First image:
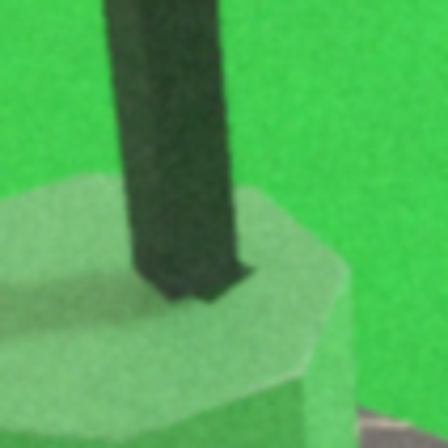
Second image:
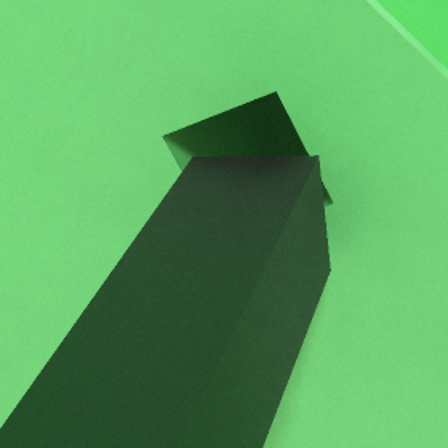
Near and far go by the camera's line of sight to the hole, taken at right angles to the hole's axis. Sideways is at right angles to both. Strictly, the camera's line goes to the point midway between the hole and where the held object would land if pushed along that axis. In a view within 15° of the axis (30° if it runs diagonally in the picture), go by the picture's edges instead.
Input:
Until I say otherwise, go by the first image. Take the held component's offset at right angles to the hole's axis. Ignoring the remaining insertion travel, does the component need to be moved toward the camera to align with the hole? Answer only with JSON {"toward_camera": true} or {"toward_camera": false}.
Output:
{"toward_camera": false}

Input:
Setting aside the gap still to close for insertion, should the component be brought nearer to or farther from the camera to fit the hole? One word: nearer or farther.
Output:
farther

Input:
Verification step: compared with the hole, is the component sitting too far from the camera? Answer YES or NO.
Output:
NO

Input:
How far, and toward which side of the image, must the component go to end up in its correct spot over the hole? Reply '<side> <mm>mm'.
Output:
right 2.6mm

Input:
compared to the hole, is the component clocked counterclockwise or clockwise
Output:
clockwise

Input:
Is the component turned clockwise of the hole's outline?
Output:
Yes.
